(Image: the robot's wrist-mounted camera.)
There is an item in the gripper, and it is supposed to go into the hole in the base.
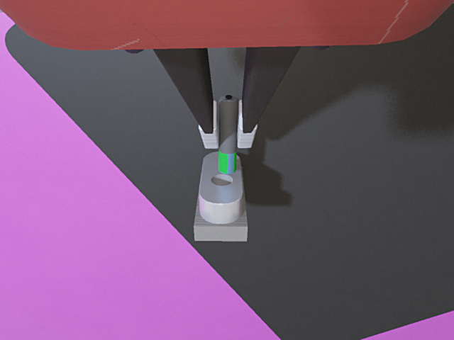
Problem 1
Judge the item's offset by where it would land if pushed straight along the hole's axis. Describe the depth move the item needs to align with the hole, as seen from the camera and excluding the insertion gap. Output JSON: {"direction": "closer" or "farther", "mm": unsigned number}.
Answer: {"direction": "closer", "mm": 3.9}
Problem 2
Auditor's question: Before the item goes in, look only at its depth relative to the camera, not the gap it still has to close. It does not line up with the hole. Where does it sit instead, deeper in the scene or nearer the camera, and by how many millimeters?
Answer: Deeper in the scene, 3.9 mm
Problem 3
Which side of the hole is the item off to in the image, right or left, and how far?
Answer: Right, 3.2 mm
